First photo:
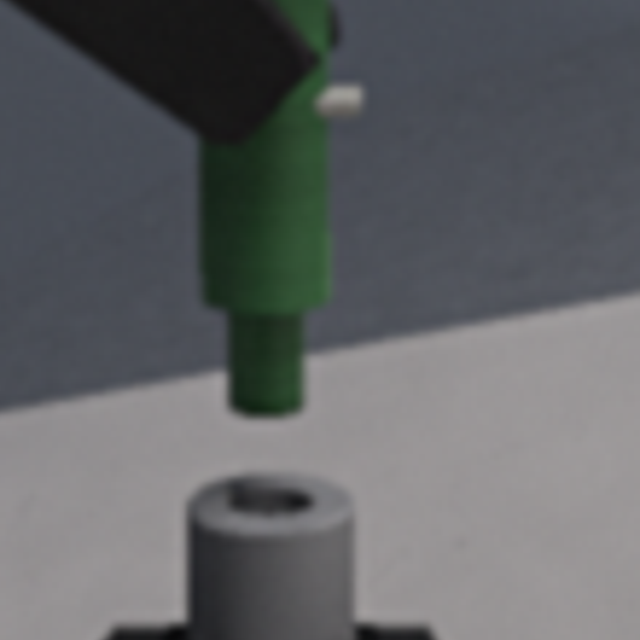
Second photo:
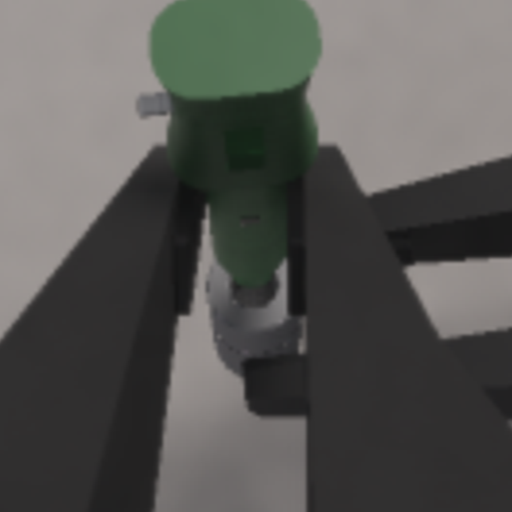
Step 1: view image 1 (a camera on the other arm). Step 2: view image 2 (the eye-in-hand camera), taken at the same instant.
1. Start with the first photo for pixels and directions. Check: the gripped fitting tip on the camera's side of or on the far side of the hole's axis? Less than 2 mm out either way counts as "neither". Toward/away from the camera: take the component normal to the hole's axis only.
neither
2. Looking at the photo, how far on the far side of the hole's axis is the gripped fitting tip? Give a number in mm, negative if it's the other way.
+0.1
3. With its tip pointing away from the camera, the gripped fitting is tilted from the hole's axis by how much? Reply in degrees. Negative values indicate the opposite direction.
0
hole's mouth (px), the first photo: [270, 499]
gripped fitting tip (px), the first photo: [266, 407]
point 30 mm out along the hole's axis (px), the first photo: [266, 132]
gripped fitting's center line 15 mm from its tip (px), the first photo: [264, 224]
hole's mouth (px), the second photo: [254, 284]
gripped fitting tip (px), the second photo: [252, 266]
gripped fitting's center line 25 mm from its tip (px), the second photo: [246, 195]
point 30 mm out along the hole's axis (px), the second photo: [248, 201]
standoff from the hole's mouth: 7.7 mm
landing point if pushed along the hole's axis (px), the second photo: [253, 285]
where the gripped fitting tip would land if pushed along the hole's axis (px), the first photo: [267, 499]
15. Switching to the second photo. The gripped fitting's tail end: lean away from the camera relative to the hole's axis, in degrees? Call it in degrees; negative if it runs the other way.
0
